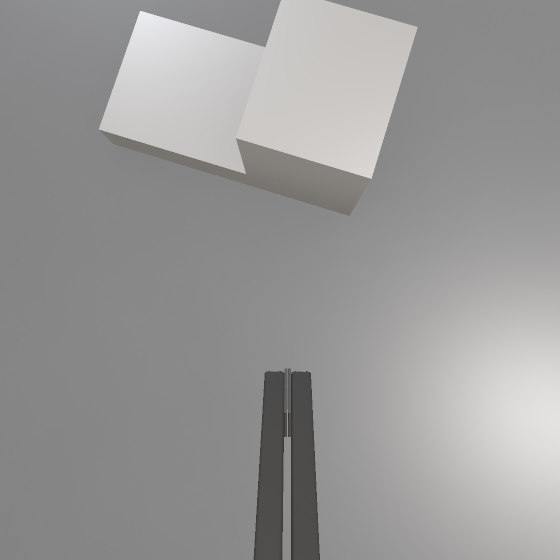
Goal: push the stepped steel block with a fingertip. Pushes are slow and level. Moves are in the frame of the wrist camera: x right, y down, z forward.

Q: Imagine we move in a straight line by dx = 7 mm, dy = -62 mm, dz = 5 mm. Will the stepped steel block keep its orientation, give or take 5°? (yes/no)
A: no

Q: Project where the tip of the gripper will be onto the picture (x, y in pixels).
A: [310, 161]

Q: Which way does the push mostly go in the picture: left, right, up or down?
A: up
